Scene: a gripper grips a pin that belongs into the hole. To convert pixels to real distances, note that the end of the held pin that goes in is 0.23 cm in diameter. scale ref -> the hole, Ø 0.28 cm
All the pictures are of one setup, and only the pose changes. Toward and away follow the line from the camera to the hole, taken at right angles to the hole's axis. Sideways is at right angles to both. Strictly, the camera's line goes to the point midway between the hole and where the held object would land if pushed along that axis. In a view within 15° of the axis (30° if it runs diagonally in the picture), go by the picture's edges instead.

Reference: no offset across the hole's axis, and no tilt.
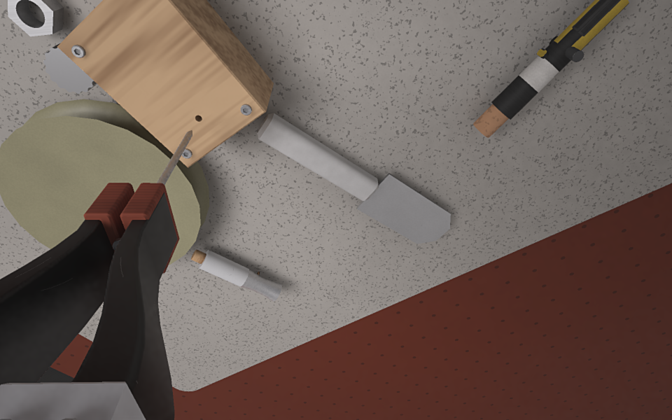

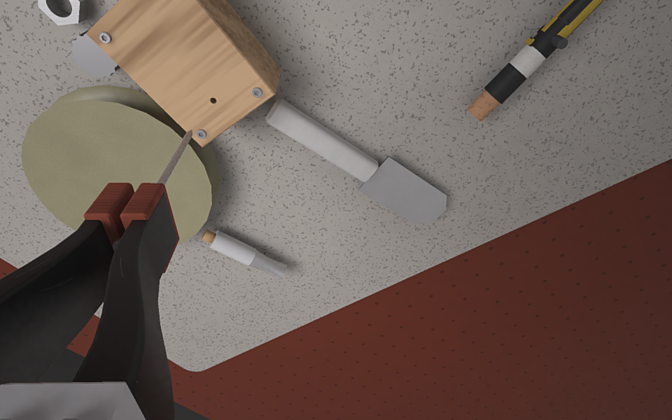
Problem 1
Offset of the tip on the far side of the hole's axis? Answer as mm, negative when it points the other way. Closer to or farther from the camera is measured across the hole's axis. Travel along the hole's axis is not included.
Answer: +1.3
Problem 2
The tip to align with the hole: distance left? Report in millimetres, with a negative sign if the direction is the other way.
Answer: -1.6

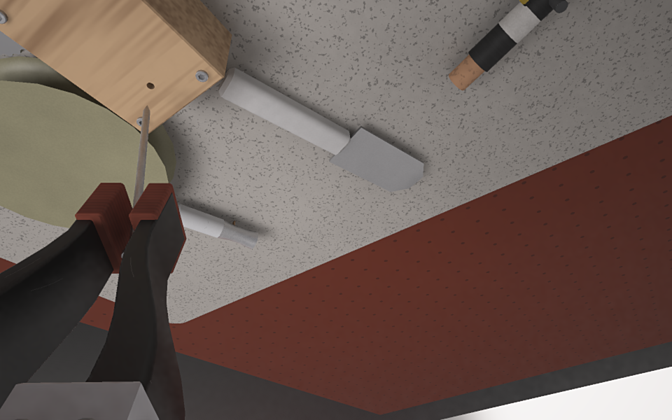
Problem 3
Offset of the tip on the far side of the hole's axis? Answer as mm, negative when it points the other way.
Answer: +2.0
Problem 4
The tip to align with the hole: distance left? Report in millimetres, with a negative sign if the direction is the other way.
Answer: +1.2

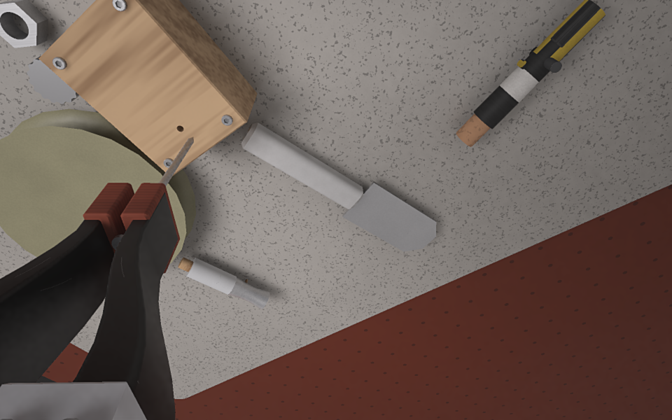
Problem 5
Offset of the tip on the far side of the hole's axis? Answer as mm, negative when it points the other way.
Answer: -5.6
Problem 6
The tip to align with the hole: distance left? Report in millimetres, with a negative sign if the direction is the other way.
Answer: +5.6

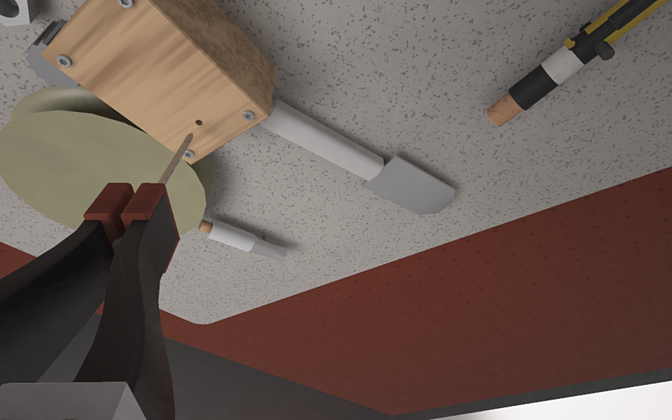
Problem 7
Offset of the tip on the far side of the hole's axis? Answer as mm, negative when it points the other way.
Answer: +3.0
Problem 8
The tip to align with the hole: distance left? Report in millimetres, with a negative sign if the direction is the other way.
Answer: -1.2

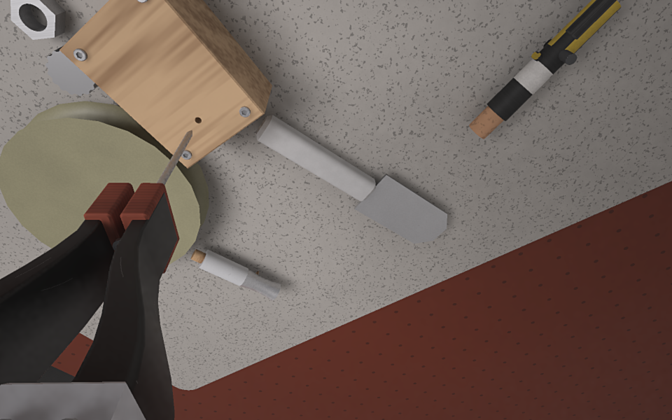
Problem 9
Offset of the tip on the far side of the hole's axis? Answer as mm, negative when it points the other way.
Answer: -2.1

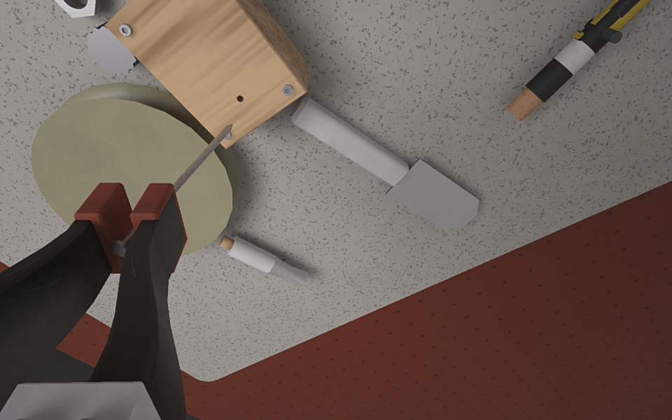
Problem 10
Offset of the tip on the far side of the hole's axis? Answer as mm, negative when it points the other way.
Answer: +2.3
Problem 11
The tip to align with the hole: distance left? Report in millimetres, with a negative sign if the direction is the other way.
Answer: +0.9

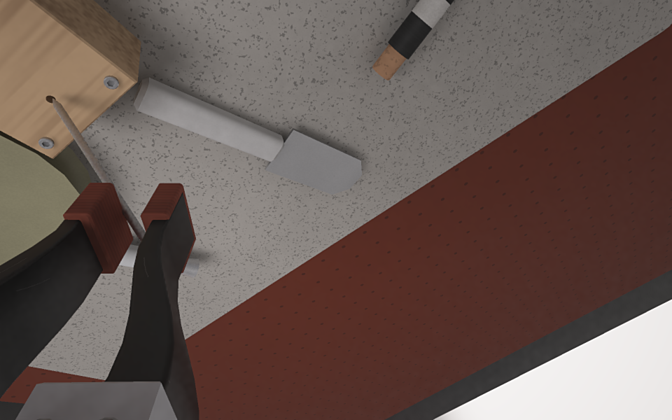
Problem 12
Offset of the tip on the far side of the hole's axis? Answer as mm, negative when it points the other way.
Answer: -2.0
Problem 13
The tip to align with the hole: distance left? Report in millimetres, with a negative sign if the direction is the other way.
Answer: +0.5
